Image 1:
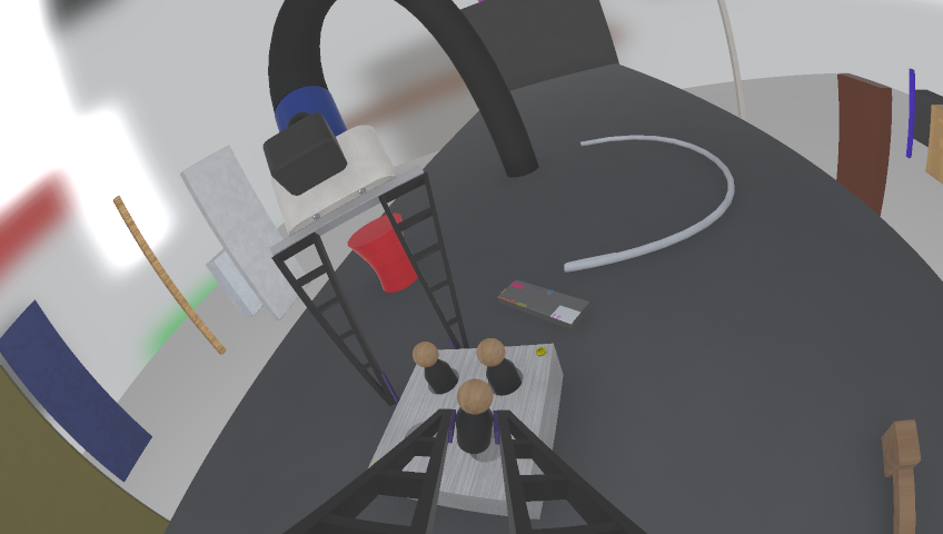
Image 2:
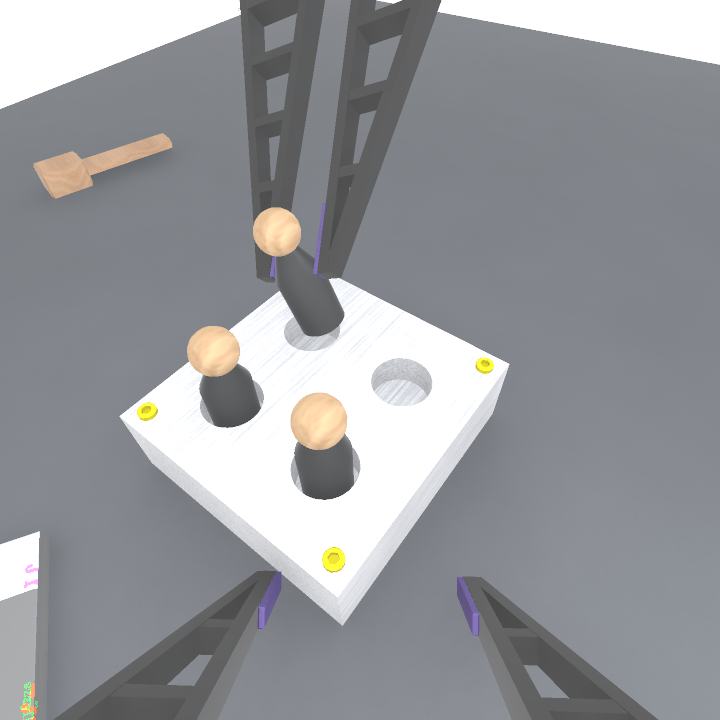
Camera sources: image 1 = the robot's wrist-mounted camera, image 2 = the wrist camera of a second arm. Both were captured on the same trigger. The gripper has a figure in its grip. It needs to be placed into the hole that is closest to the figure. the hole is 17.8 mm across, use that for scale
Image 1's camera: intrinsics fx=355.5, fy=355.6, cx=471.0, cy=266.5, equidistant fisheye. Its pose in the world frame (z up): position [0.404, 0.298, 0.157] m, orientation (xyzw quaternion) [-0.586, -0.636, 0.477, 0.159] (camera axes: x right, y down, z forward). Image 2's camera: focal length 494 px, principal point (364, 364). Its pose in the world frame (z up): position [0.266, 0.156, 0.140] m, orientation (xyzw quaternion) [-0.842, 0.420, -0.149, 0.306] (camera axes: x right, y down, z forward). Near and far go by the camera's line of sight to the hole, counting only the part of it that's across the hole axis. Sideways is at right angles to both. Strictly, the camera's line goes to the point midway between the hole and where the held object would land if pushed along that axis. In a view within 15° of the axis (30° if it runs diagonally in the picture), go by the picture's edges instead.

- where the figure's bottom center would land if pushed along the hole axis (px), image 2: (324, 334)
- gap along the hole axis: 5.3 mm
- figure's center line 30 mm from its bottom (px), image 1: (474, 399)
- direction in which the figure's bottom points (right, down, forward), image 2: [0.34, 0.71, 0.62]
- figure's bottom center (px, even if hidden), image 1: (473, 439)
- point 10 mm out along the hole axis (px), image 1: (480, 432)
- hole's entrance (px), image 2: (312, 330)
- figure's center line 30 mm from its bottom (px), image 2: (280, 237)
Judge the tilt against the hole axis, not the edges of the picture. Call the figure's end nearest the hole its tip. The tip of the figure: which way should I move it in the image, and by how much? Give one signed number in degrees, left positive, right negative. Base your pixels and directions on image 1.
-17.9°
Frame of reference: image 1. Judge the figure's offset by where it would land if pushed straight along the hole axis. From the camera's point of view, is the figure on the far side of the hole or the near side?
The far side
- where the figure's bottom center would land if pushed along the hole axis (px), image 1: (478, 445)
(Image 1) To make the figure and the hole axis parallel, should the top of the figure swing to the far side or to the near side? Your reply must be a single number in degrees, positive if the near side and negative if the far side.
-11.9
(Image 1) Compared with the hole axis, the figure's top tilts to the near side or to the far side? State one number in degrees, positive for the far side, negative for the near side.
-11.9
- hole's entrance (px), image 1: (488, 443)
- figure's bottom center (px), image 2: (323, 322)
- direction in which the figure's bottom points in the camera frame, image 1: [-0.01, 0.84, 0.54]
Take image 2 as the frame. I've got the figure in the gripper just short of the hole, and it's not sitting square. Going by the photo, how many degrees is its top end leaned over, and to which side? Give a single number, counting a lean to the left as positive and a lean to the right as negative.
18.1°
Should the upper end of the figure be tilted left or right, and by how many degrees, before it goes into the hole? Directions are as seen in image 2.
Right, 18.1 degrees
